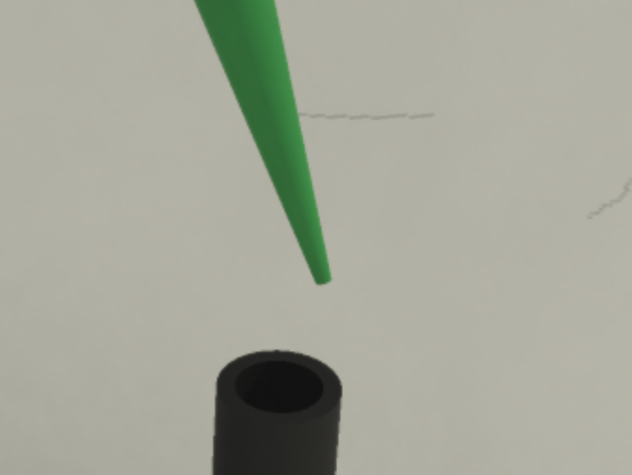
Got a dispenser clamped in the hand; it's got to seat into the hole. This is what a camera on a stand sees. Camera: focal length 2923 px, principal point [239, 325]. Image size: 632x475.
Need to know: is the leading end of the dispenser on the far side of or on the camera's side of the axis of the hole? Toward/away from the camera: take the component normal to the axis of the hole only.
camera's side
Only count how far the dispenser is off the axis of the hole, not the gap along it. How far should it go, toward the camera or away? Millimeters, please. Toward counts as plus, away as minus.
-1.5 mm
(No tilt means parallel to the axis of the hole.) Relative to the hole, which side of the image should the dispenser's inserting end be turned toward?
Left
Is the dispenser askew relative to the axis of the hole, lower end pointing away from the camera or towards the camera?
towards
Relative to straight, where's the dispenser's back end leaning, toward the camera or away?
It's leaning away from the camera.
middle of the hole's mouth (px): [279, 386]
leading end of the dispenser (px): [323, 280]
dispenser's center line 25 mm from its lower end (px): [240, 15]
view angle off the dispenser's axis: 66°
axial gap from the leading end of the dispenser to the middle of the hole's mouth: 12.5 mm
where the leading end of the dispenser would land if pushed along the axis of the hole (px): [315, 399]
